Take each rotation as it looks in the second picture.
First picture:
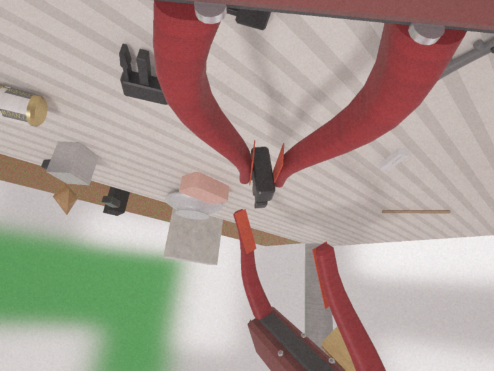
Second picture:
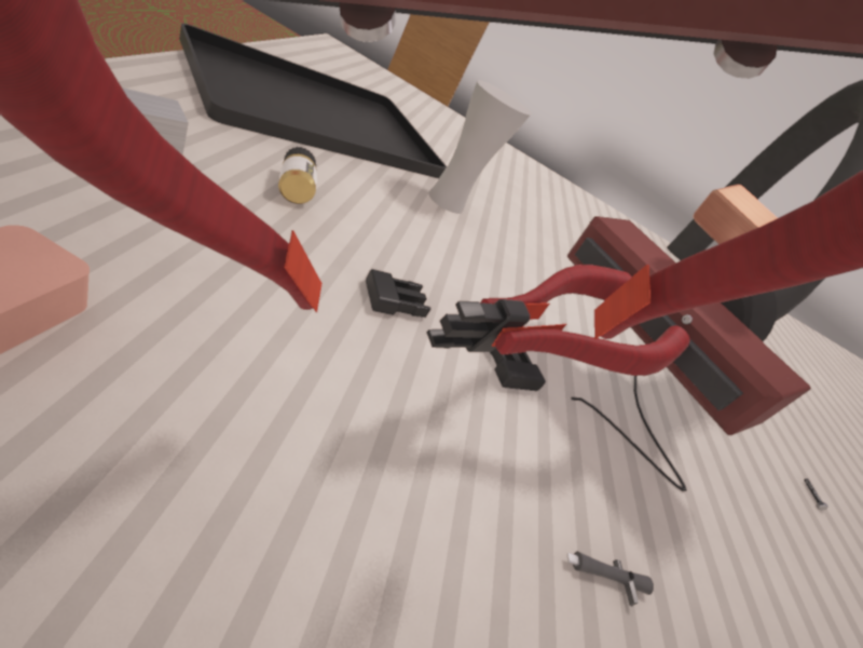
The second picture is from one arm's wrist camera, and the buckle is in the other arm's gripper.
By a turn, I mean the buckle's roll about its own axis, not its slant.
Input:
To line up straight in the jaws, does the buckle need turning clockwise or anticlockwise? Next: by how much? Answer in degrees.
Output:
12° anticlockwise

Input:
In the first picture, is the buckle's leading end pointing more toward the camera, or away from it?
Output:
Away
